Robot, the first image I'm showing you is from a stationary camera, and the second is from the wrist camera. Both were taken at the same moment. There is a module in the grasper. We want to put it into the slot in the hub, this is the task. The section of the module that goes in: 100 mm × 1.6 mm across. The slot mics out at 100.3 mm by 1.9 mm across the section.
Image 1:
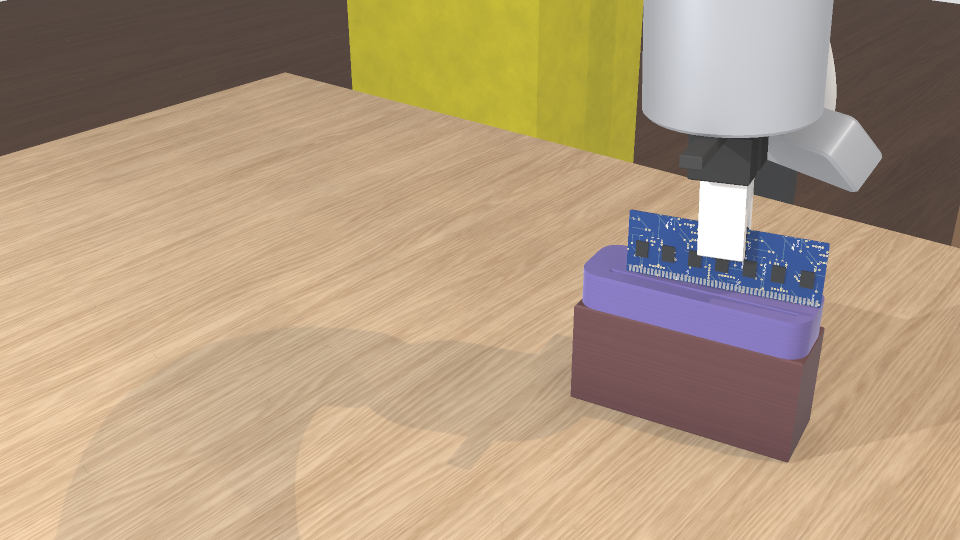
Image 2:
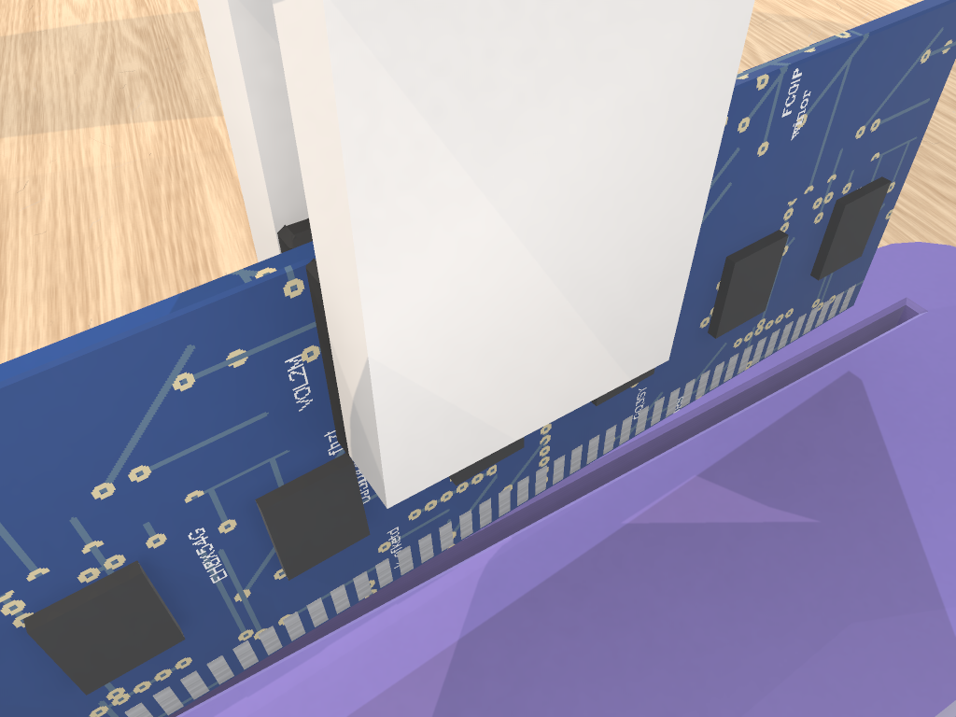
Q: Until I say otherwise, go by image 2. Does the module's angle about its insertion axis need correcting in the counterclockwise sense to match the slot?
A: No.
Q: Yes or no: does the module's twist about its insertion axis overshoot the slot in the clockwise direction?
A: No
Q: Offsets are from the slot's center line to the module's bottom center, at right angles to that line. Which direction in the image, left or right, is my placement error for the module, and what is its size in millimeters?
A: Left, 7.8 mm
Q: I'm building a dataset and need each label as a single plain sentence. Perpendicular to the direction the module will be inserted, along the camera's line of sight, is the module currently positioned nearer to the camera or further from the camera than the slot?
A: It is positioned nearer to the camera.
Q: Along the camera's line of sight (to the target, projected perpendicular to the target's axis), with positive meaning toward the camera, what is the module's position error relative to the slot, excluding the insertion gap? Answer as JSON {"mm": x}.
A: {"mm": 6.0}
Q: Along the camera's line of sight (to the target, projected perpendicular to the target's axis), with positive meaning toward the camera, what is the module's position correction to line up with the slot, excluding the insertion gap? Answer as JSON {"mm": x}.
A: {"mm": -6.0}
